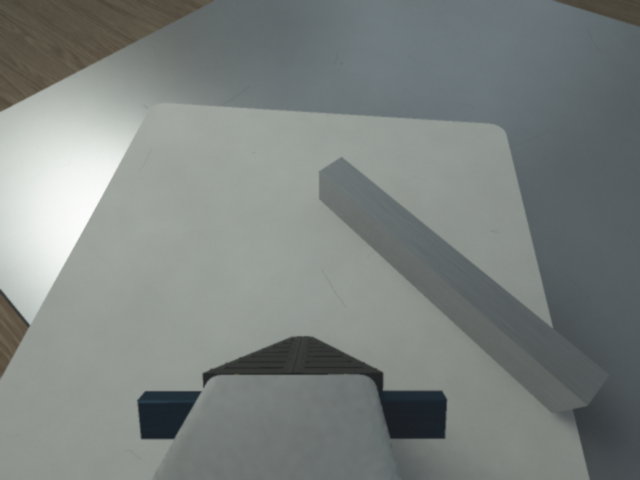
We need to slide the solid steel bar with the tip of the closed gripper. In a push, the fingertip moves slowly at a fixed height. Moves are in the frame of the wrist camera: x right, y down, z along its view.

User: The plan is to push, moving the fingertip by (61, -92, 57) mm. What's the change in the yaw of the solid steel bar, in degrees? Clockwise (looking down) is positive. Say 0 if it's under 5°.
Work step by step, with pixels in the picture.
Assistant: The push goes from (302, 340) to (403, 169).
In the picture, it goes mostly up.
The center of mass is at (432, 267). Projected to the push's height, it's at (430, 271).
The push's line passes left of the center of mass.
Pushing up, left of the center of mass, turns it clockwise.
Answer: 34
